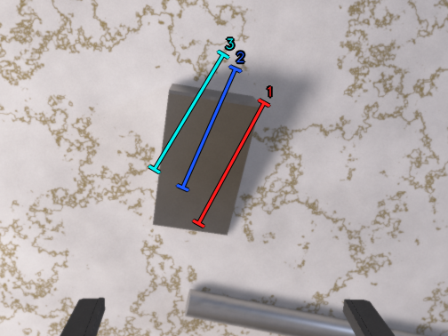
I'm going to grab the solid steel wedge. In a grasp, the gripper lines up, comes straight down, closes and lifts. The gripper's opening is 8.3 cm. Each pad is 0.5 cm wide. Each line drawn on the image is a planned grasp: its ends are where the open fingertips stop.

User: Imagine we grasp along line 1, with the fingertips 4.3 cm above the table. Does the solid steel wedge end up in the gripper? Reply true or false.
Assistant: false
